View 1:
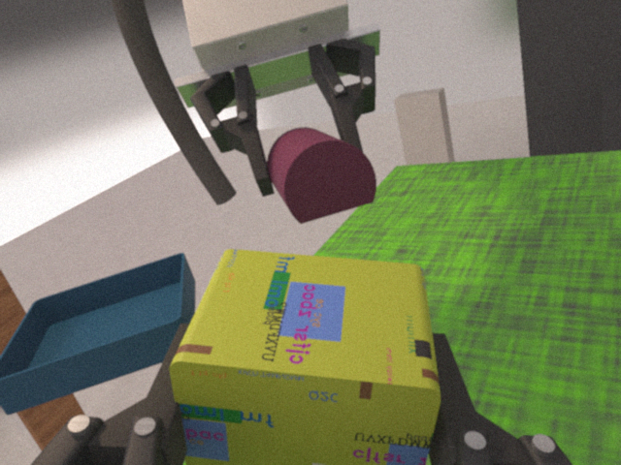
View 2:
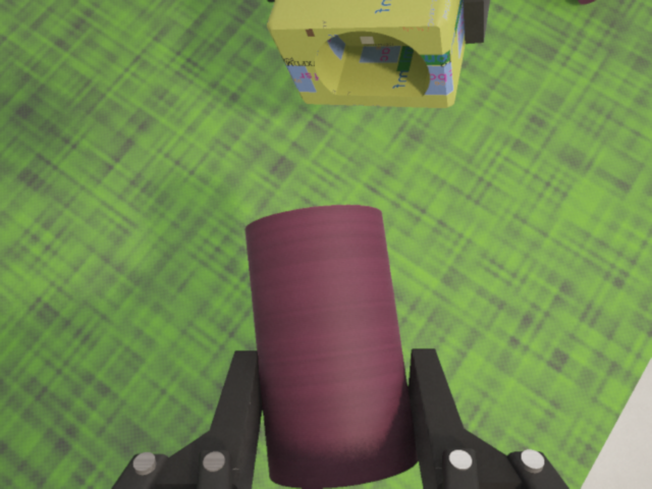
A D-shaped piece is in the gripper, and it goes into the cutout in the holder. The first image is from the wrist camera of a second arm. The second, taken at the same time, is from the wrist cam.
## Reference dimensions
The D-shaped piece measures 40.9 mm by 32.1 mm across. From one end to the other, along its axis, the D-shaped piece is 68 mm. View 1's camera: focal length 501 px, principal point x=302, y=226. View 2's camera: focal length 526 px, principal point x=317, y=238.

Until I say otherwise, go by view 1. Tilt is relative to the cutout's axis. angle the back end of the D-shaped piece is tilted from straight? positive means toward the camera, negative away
-18°

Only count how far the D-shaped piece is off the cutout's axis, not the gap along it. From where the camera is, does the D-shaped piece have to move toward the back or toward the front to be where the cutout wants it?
back

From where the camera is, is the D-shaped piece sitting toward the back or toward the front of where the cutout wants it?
front

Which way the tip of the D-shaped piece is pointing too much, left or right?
It points too much to the right.

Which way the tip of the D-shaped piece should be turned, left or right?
It should be turned to the left.
